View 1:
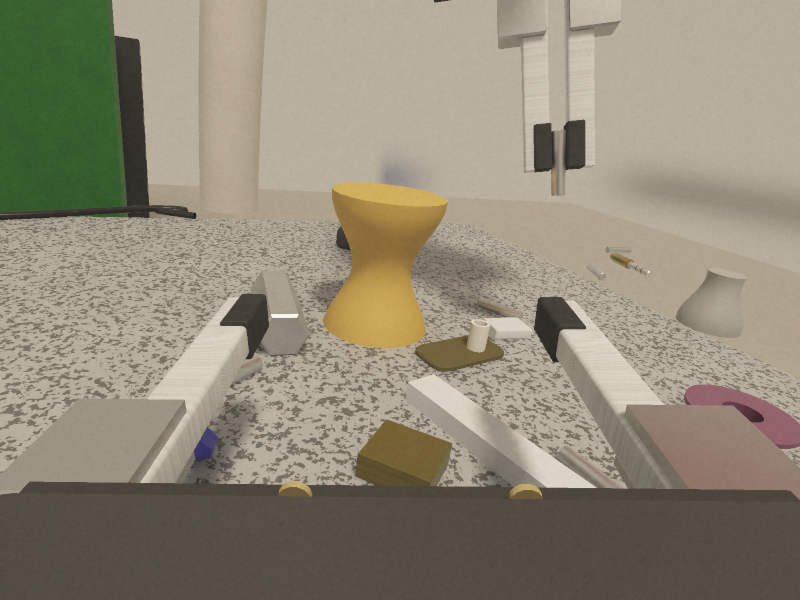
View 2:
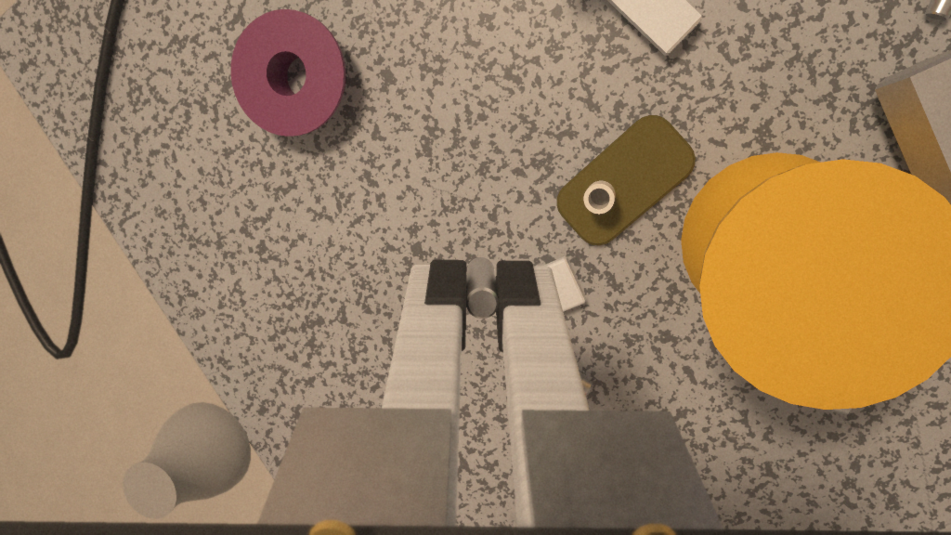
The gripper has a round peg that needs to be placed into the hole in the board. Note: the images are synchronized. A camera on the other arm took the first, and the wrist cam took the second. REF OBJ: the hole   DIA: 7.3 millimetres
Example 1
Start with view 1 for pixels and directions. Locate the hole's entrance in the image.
(480, 323)

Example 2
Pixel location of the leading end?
(558, 195)

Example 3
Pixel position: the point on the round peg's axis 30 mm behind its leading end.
(558, 134)

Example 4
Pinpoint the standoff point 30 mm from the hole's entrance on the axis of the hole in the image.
(491, 271)

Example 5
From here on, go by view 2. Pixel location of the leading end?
(480, 270)

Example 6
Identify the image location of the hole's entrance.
(599, 198)

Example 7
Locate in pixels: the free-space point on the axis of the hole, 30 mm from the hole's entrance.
(594, 207)

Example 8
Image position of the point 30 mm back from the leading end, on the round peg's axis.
(482, 301)

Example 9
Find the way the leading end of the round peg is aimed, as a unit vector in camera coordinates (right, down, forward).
[0.01, -0.22, 0.97]

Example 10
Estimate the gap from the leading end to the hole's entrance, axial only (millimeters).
72.7 mm

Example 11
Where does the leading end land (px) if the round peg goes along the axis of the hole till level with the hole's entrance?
(522, 231)

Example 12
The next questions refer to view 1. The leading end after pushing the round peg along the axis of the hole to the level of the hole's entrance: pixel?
(527, 323)

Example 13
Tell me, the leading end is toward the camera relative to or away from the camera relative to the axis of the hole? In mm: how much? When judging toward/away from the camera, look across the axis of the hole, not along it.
away, 15.6 mm

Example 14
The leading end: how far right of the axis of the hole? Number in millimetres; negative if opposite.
25.0

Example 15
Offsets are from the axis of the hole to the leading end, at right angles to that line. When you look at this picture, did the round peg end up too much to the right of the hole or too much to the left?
right

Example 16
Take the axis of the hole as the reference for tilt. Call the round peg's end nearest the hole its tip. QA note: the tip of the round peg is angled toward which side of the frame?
Right

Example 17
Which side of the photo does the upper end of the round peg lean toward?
The left.

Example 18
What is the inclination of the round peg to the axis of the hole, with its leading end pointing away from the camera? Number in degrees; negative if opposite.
0

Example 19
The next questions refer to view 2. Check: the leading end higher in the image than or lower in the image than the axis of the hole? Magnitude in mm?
lower, 12.4 mm

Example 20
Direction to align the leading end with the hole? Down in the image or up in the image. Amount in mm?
up, 12.4 mm
